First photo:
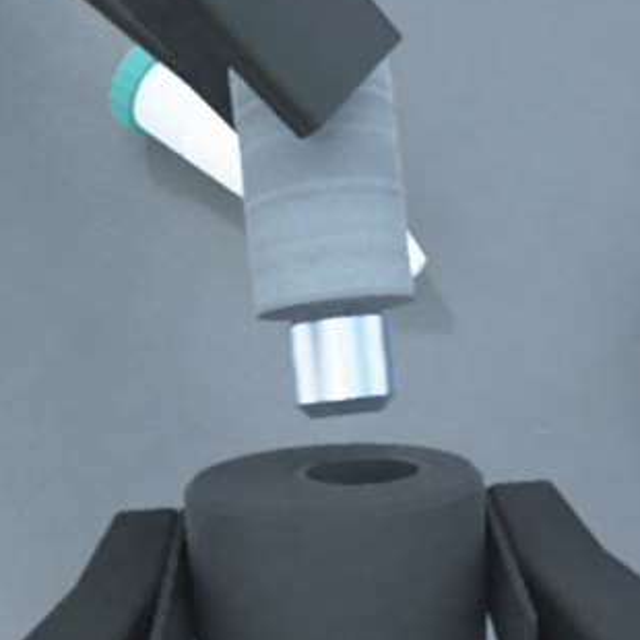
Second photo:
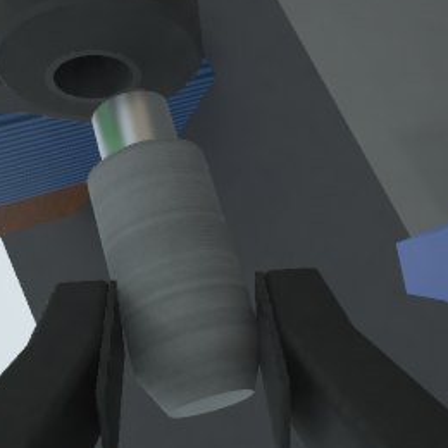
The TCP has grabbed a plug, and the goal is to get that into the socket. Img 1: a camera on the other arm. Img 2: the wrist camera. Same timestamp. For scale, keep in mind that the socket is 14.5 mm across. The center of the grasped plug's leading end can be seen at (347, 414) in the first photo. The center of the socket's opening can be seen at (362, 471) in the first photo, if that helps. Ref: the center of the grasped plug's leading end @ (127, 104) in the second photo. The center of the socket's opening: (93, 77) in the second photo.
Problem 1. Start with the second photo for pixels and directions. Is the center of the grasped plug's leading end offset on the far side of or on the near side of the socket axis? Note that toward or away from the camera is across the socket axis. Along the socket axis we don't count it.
near side
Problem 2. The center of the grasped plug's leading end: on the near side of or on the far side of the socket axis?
near side
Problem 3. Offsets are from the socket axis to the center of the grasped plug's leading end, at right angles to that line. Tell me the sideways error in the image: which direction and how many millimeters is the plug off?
Right, 5.9 mm
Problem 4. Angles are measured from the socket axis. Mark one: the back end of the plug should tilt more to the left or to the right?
left
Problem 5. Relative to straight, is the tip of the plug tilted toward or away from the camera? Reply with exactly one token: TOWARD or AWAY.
AWAY
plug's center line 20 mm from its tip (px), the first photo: (330, 263)
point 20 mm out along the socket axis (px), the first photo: (355, 312)
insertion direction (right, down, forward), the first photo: [0.06, 0.98, 0.18]
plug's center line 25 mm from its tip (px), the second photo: (162, 227)
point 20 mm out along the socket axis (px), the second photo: (97, 176)
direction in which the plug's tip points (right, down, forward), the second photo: [-0.25, -0.89, 0.39]
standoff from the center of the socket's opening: 6.3 mm
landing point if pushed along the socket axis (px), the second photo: (125, 74)
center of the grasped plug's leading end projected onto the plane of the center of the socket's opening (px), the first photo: (350, 461)
